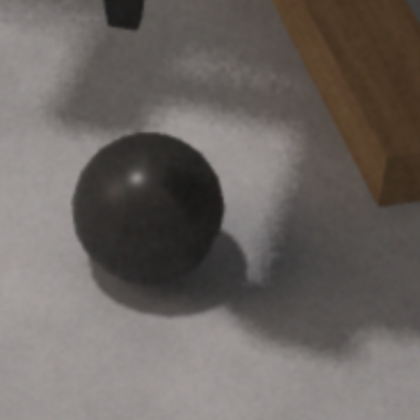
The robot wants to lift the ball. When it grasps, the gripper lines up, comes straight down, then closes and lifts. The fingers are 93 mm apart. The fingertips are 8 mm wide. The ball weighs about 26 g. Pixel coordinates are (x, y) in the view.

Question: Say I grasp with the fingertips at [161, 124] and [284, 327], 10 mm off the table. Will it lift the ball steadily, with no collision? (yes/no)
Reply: no
